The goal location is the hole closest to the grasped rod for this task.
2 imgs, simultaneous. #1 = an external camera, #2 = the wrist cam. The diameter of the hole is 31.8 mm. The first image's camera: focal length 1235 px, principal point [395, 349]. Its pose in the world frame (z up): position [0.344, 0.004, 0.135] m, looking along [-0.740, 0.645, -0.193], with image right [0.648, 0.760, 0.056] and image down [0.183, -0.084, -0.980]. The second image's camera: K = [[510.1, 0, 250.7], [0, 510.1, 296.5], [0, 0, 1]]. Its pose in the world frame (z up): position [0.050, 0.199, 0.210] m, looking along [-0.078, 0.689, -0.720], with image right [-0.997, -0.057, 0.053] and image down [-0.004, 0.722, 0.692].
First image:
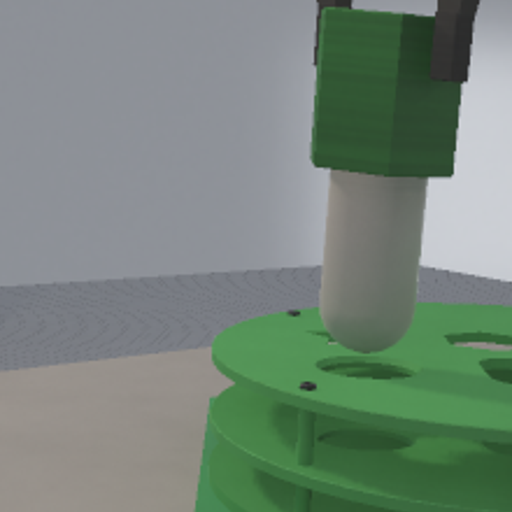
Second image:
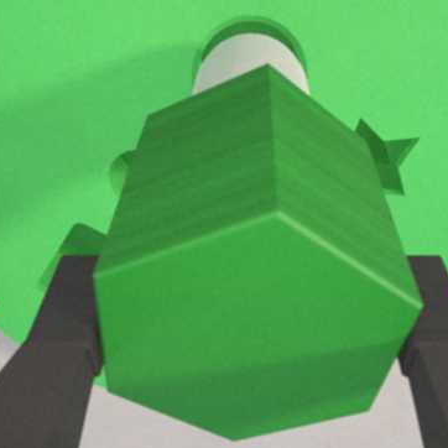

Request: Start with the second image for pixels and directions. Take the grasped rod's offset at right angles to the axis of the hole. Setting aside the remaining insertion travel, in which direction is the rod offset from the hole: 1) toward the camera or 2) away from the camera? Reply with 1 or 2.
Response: 1
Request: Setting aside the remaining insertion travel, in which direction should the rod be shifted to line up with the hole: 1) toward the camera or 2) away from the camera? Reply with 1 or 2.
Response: 2
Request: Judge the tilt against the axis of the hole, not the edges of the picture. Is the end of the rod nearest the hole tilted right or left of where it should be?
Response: right
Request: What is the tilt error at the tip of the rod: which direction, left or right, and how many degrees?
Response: Right, 3°
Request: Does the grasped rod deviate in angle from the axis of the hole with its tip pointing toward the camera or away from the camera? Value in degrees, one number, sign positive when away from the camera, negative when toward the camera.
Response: 0
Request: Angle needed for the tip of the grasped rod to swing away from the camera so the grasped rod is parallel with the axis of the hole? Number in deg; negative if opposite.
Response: 0
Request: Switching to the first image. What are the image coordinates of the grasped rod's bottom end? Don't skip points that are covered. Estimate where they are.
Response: [363, 351]
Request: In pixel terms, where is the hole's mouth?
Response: [369, 366]
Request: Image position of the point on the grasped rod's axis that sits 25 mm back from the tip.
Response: [370, 275]
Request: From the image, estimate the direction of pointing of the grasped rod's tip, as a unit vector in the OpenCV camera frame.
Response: [-0.09, 0.97, 0.23]
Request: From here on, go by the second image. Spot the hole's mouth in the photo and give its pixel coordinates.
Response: [249, 79]
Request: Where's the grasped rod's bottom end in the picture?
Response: [251, 76]
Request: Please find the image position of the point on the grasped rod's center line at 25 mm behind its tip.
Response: [250, 112]
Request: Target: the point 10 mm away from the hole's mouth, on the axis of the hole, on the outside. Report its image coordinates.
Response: [251, 92]
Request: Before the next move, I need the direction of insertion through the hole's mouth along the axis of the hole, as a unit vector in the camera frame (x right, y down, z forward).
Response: [-0.05, -0.69, 0.72]
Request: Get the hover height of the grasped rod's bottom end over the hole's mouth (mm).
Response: 5.6
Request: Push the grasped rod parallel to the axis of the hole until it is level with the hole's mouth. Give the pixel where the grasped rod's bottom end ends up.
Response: [250, 69]
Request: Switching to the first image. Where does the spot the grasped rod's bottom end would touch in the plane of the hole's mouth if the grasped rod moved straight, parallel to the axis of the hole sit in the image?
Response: [362, 367]
